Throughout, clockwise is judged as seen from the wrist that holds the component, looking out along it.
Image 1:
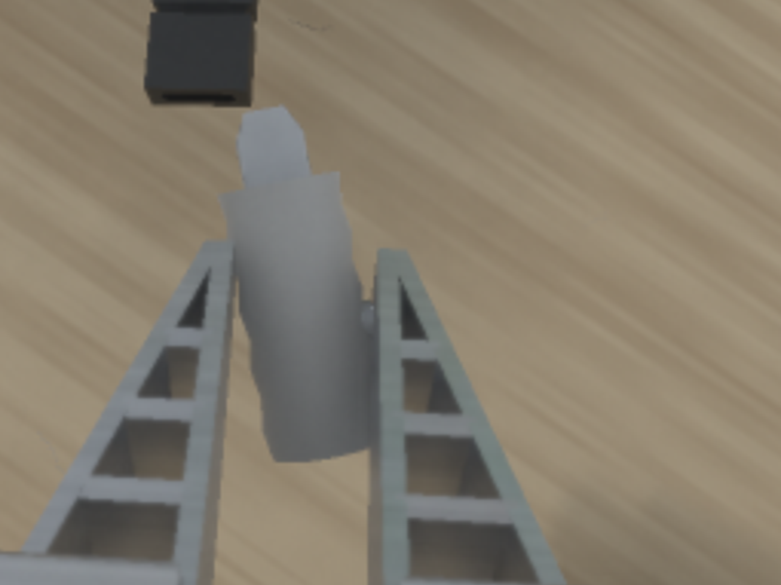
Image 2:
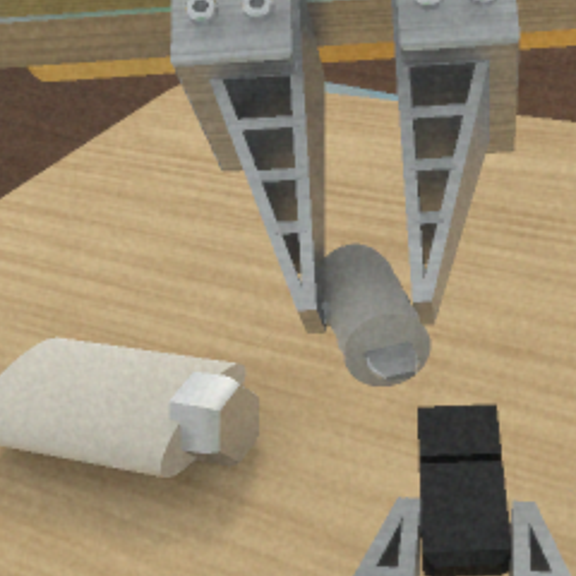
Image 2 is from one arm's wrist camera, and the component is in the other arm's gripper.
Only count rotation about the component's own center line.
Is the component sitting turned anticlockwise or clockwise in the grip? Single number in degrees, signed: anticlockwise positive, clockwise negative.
-2
